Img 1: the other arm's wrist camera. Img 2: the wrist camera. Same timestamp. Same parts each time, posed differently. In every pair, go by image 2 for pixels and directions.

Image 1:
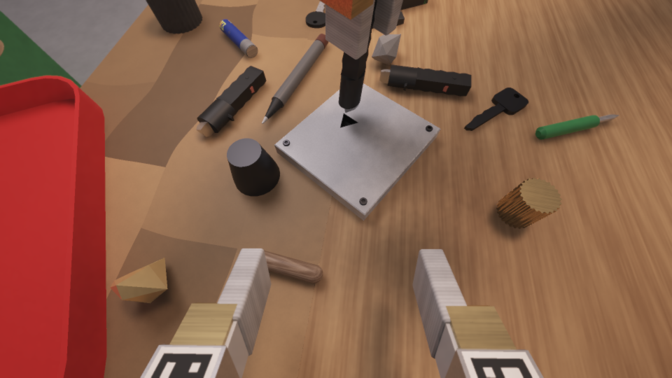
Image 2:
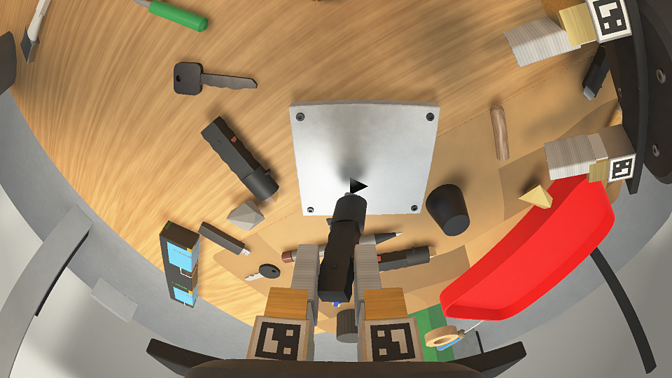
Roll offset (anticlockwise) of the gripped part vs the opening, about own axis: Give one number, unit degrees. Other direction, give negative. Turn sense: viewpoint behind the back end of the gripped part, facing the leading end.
14

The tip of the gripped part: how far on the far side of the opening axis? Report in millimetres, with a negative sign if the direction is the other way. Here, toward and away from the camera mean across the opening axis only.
1.1

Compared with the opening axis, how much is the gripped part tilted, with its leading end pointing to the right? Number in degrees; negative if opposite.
9

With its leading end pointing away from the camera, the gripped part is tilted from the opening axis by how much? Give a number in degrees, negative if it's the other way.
-1

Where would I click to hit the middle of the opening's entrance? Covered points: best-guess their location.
x=356, y=186

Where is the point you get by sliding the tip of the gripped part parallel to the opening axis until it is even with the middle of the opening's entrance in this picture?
x=352, y=188

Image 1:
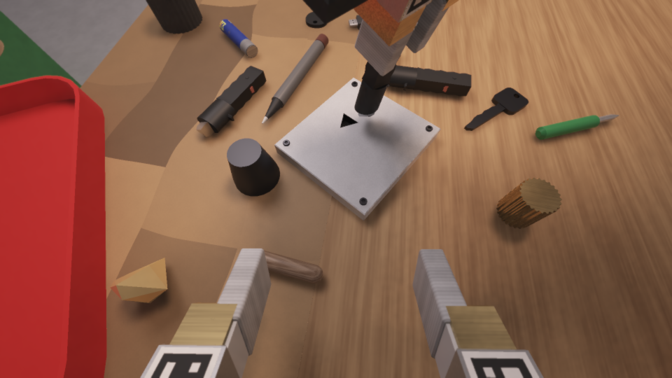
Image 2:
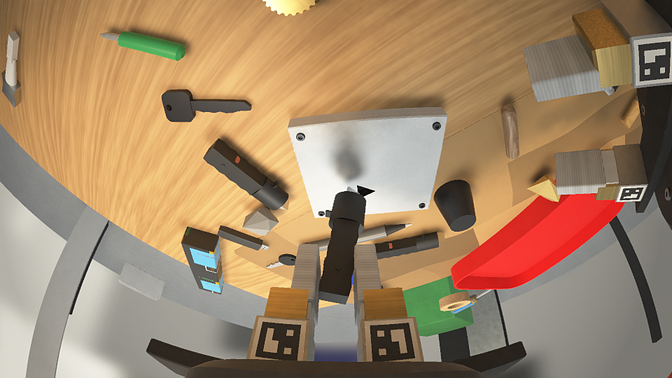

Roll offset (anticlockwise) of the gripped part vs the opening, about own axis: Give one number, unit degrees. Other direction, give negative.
-13

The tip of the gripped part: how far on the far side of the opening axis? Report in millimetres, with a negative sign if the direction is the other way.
-7.8

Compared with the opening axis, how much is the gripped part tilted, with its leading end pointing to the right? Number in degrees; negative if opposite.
8

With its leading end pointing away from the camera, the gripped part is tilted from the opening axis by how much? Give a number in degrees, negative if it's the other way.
6

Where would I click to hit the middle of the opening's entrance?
x=363, y=191

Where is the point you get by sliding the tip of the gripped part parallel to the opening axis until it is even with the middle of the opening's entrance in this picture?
x=351, y=183
